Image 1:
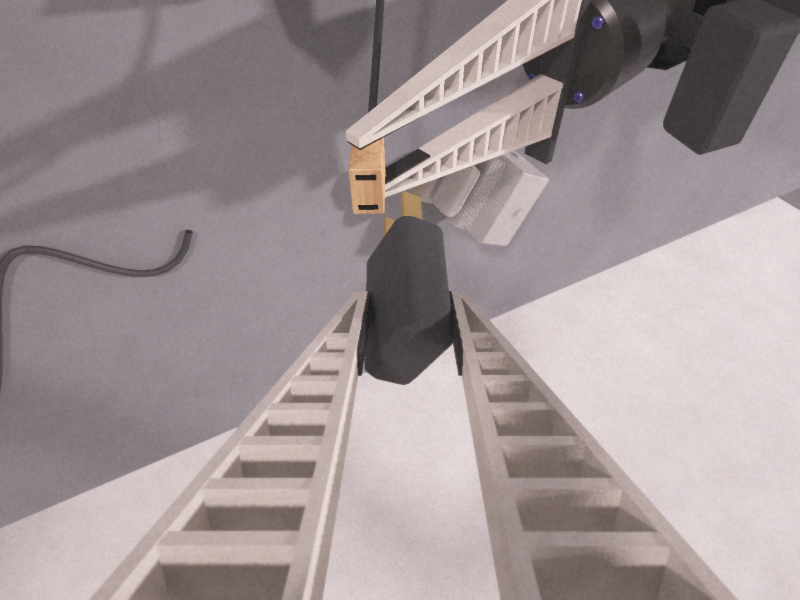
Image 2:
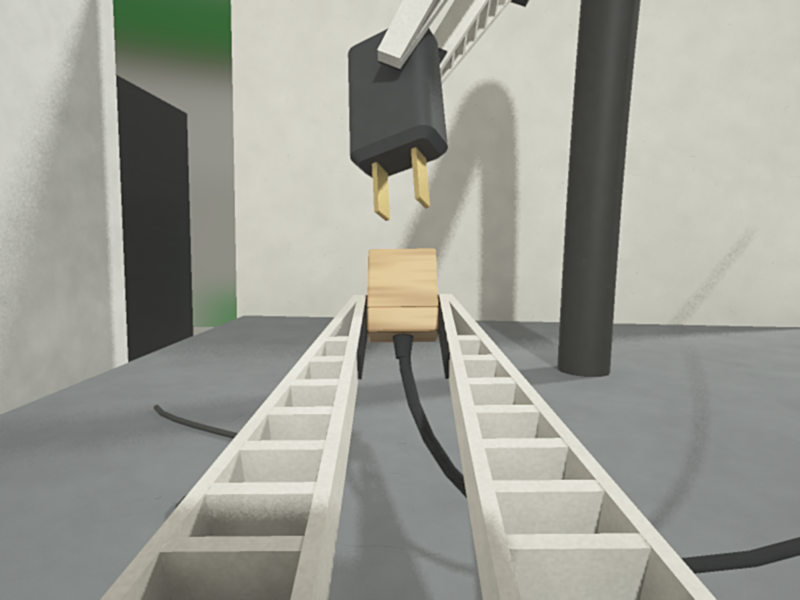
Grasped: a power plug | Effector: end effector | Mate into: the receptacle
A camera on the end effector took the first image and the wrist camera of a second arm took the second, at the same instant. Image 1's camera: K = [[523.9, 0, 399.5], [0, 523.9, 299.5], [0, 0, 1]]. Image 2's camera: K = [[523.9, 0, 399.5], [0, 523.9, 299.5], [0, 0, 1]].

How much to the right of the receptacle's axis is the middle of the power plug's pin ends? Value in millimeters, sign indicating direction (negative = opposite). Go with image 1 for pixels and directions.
11.9
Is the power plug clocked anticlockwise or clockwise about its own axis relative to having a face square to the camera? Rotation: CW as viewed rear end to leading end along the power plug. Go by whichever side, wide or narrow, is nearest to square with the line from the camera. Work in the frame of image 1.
Clockwise
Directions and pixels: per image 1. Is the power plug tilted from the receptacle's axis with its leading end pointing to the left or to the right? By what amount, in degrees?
Left, 1°
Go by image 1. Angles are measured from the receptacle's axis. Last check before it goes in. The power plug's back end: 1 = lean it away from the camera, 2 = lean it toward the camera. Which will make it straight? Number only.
2
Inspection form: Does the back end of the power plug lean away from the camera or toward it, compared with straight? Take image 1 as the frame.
The back end leans 2° away from the camera.
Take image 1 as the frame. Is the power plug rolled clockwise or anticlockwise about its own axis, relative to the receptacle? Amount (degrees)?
Clockwise, 28°
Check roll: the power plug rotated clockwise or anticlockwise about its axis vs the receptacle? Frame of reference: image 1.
Clockwise
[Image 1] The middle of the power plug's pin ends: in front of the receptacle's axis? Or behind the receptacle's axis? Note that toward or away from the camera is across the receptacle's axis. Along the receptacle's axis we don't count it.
In front
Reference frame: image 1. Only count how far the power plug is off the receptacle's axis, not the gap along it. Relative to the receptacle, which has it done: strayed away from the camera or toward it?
toward
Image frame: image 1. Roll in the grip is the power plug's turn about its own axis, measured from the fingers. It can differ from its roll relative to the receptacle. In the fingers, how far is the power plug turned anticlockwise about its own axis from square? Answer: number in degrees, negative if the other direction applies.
-28
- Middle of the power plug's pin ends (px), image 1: (401, 208)
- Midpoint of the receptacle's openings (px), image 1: (367, 192)
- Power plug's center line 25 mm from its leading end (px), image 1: (404, 264)
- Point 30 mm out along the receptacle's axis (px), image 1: (363, 254)
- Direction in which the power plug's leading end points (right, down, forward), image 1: [-0.02, -0.79, 0.61]
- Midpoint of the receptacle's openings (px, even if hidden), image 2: (402, 257)
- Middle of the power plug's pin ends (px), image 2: (401, 210)
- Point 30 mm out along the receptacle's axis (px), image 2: (401, 170)
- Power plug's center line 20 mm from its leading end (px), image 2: (398, 149)
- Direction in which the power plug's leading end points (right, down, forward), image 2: [0.05, 0.94, -0.35]
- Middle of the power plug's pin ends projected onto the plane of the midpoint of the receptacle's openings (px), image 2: (402, 237)
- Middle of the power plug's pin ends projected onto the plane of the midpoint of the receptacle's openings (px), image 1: (401, 192)
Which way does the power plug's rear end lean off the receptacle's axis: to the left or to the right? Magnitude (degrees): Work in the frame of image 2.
Left, 2°
